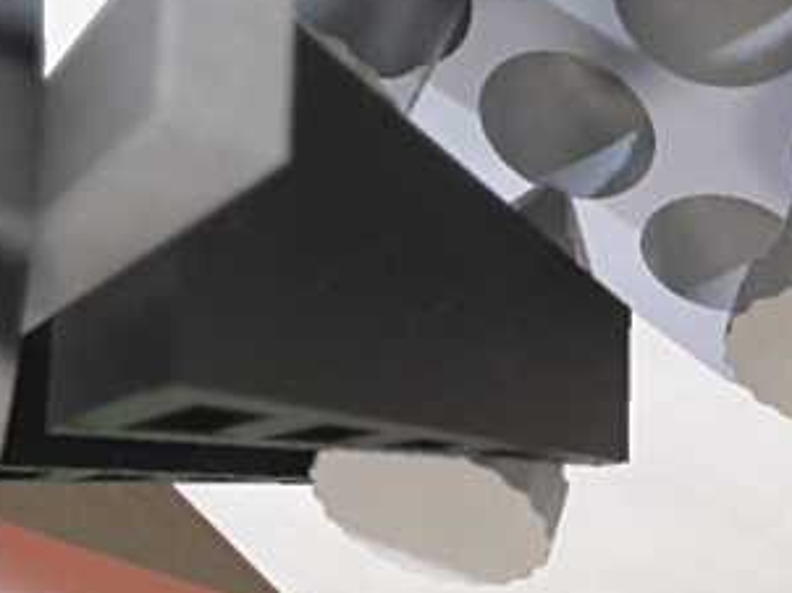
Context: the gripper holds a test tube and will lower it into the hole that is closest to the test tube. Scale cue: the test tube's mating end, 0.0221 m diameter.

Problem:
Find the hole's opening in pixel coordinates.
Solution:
(565, 131)
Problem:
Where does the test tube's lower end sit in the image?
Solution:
(553, 197)
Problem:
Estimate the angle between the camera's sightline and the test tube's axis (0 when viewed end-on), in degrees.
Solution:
40°
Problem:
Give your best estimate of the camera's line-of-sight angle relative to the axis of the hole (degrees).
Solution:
47°
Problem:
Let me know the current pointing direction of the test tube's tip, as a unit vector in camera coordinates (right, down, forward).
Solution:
[0.28, -0.81, 0.51]
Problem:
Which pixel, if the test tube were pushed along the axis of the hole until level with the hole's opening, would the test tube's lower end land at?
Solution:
(570, 155)
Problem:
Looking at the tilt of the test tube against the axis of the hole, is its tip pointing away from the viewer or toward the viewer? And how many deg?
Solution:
away, 11°
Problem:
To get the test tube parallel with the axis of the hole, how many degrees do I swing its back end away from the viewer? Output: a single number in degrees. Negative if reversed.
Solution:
+11
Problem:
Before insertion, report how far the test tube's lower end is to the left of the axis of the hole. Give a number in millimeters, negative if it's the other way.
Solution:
-2
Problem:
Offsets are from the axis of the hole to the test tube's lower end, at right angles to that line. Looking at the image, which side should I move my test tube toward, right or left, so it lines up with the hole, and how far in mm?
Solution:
Left, 2 mm
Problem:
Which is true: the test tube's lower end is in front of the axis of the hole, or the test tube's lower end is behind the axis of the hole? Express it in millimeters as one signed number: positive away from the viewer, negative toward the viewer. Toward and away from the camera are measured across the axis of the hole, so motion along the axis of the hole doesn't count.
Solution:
+4
